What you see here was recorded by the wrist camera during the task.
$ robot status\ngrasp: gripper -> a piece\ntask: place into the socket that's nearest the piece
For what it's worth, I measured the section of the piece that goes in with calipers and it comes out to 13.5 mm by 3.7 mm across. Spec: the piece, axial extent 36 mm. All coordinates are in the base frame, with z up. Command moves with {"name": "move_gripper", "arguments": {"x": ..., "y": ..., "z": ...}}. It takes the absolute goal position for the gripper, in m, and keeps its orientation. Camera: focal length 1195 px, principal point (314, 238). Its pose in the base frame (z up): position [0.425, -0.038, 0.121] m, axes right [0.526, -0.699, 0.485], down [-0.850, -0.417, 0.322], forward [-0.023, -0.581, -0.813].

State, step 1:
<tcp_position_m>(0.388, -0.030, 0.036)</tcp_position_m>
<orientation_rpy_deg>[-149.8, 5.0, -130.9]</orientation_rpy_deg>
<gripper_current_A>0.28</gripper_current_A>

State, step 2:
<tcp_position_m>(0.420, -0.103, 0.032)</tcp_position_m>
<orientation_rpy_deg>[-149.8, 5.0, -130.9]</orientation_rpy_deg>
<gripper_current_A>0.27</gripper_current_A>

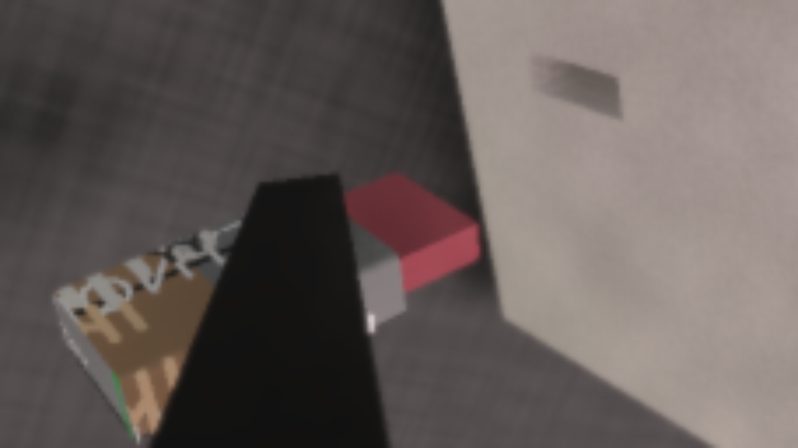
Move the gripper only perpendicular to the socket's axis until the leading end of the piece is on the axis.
{"name": "move_gripper", "arguments": {"x": 0.422, "y": -0.100, "z": 0.027}}
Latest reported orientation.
[-149.8, 5.0, -130.9]
